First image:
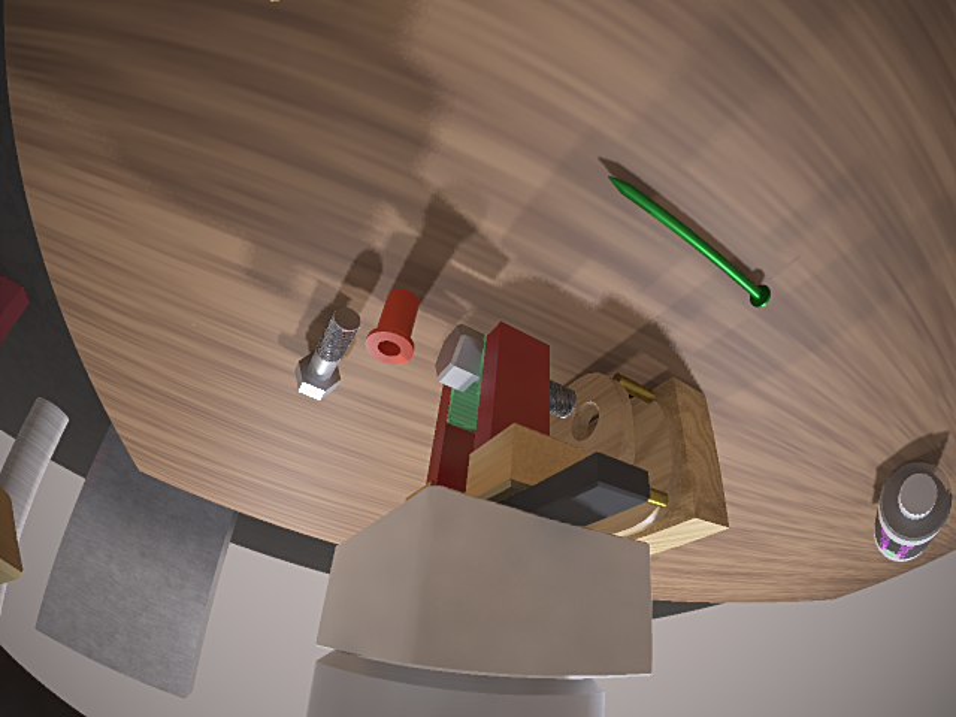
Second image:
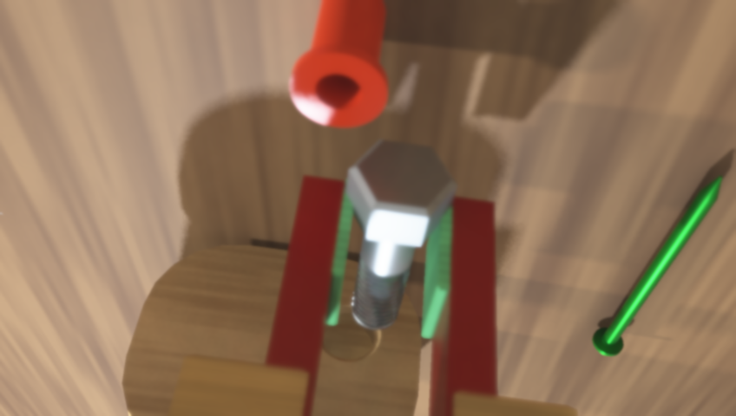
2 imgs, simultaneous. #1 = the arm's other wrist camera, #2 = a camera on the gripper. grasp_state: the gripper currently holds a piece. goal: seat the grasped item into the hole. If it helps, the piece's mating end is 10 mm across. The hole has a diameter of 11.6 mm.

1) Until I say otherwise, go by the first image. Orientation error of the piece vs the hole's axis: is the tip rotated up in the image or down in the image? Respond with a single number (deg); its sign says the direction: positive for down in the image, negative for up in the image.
0
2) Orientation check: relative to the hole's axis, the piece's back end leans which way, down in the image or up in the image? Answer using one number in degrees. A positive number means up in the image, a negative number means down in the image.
0
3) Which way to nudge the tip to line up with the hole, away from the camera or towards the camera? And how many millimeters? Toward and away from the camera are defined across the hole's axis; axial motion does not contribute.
4 mm away
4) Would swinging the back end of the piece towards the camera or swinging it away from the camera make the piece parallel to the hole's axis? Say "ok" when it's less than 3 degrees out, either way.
ok
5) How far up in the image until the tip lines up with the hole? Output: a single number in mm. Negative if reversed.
-3
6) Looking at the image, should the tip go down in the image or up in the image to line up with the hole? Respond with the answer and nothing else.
Down
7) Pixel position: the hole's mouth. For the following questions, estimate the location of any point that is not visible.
(584, 421)
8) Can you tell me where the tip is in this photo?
(567, 404)
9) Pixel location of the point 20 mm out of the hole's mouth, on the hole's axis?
(537, 400)
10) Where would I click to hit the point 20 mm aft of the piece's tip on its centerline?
(516, 381)
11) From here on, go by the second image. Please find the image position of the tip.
(374, 310)
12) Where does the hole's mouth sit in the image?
(348, 332)
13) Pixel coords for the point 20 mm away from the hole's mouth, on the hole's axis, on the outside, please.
(357, 283)
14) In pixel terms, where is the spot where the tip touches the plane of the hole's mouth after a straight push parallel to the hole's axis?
(369, 336)
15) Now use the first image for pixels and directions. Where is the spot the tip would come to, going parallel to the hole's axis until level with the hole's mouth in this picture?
(593, 416)
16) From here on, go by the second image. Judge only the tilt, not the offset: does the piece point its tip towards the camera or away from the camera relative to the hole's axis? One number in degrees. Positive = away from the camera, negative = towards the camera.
0
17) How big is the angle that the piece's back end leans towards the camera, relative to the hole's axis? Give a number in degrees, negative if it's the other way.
0
